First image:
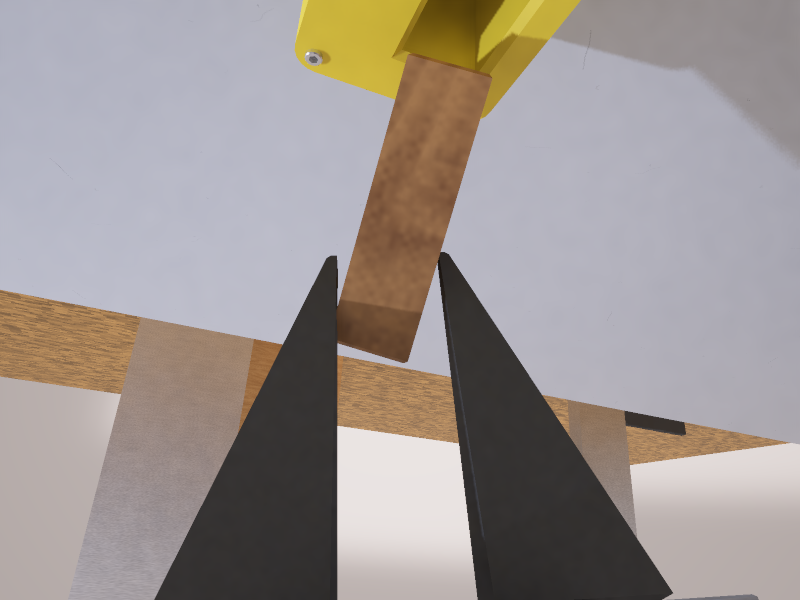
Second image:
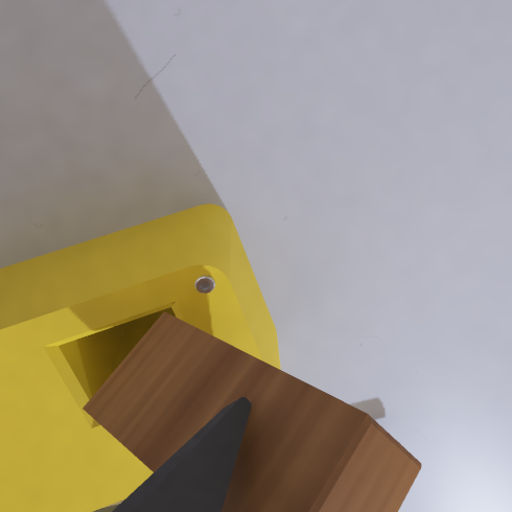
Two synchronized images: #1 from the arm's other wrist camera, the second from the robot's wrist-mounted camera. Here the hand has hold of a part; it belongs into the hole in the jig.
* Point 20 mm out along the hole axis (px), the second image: [118, 418]
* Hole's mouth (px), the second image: [132, 365]
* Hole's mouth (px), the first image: [463, 30]
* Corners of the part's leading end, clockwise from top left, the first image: [412, 52], [489, 74], [482, 98], [417, 80]
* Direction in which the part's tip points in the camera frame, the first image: [0.28, -0.95, -0.13]
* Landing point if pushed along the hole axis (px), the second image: [159, 356]
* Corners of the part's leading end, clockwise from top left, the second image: [162, 315], [212, 355], [146, 440], [87, 405]
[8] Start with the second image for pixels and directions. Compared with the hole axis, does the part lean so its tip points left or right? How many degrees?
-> Left, 28°
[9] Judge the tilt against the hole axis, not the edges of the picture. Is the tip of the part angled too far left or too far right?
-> Too far left
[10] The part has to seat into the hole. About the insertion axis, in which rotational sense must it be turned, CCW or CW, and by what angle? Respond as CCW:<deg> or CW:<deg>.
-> CW:21
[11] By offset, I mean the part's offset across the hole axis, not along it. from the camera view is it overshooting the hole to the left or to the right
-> to the right
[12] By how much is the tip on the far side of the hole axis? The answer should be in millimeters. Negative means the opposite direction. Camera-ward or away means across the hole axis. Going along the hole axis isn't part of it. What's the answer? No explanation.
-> -3.6
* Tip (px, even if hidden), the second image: [154, 378]
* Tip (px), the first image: [450, 77]
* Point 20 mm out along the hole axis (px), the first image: [462, 92]
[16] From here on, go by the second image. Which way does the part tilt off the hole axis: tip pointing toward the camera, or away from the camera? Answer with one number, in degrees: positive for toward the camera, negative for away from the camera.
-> -19
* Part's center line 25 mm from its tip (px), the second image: [209, 415]
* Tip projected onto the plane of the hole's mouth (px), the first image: [451, 50]
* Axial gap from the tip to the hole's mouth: 9.3 mm
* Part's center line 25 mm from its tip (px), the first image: [422, 175]
